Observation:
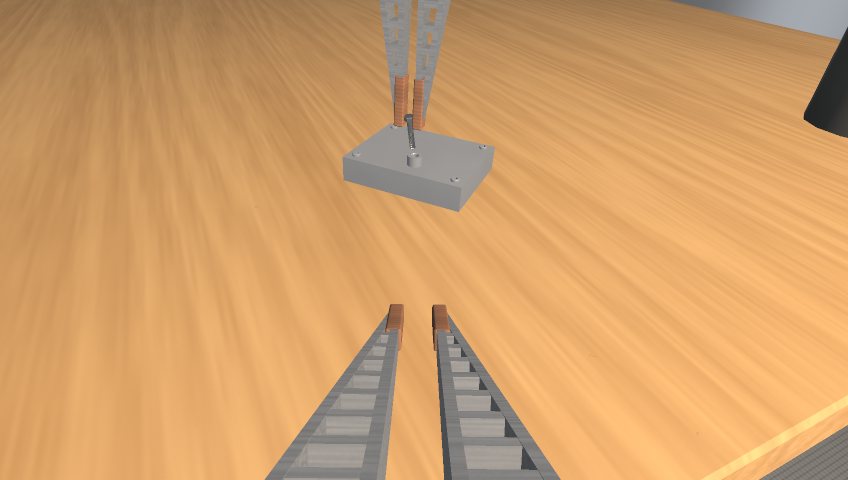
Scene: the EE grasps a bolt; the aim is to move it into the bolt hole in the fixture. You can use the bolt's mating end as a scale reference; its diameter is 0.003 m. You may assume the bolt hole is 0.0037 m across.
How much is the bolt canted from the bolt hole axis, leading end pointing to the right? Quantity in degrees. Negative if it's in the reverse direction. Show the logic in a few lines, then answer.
Leading end at [412, 147]
10 mm back along its center line: [410, 130]
If it were straight, that would be at [413, 129]
The difference has a component of 2.8 px to the left
At about 1.97 px/mm, that's 2.8 / 1.97 = 1.4 mm
Its top leans asin(1.4 / 10) = 8° that way, so its leading end points to the right
So: 8
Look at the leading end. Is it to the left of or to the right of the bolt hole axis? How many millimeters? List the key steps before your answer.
Leading end at [412, 147], bolt hole at [414, 154]
Gap along the axis ≈ 4.0 mm
Pushed straight in, it lands at [412, 154]
Its miss has a component of 2.6 px to the left
Scale that way ≈ 1.9 px/mm
Offset = 2.6 / 1.9 = 1.4 mm
So: left, 1.4 mm
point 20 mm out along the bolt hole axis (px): [416, 118]
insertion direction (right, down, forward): [-0.06, 0.82, 0.57]
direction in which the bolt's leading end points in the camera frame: [0.09, 0.74, 0.67]
